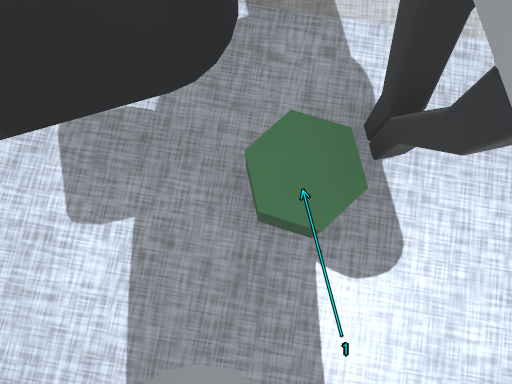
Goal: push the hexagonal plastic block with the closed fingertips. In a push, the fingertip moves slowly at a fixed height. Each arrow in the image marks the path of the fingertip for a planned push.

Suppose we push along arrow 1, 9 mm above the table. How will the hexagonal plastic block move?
It slides along with almost no turn.
